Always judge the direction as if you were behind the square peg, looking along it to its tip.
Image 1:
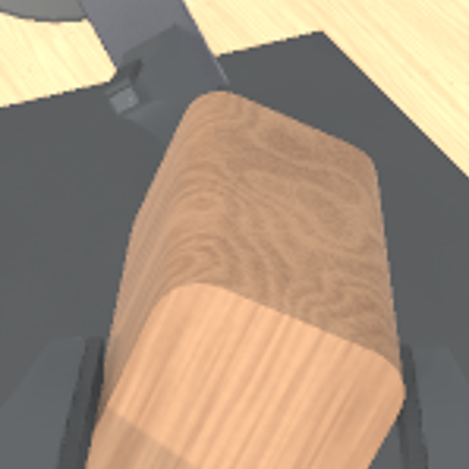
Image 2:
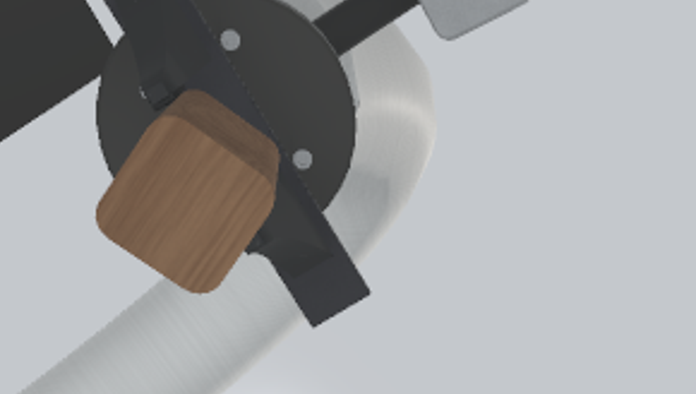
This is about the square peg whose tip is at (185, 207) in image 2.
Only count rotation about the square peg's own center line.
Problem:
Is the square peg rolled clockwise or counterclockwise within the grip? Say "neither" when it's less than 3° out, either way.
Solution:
Clockwise
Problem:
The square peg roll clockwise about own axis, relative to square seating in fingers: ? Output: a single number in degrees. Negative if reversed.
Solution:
23
